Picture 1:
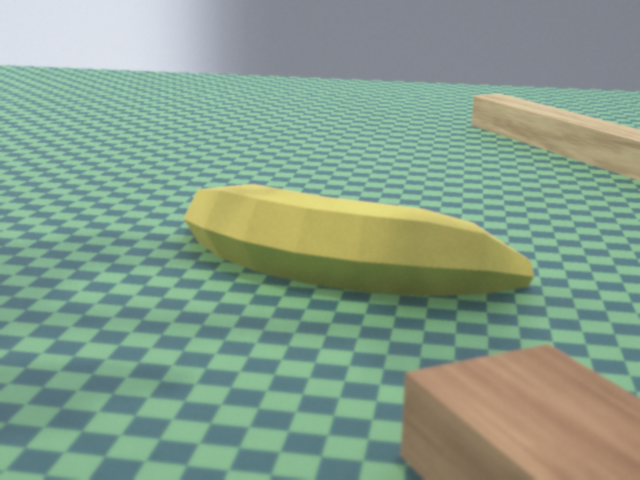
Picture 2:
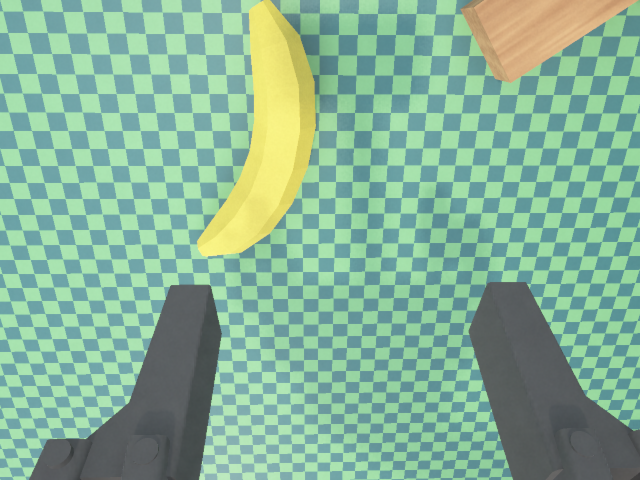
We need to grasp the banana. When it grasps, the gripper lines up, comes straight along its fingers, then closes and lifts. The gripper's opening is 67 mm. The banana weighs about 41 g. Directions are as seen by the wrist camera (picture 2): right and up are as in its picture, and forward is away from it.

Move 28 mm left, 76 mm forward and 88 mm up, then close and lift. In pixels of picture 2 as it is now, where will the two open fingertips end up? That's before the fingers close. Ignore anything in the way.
(188, 72) and (349, 72)

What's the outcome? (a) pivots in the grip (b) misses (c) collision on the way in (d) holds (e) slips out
d

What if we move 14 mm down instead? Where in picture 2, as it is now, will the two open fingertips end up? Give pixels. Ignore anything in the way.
(216, 366) and (477, 362)

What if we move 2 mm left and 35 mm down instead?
(209, 448) and (469, 443)

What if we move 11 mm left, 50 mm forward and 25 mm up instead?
(216, 222) and (401, 221)

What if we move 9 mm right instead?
(251, 311) and (511, 308)

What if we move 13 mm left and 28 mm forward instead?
(193, 298) and (406, 296)

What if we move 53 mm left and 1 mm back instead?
(5, 312) and (271, 309)
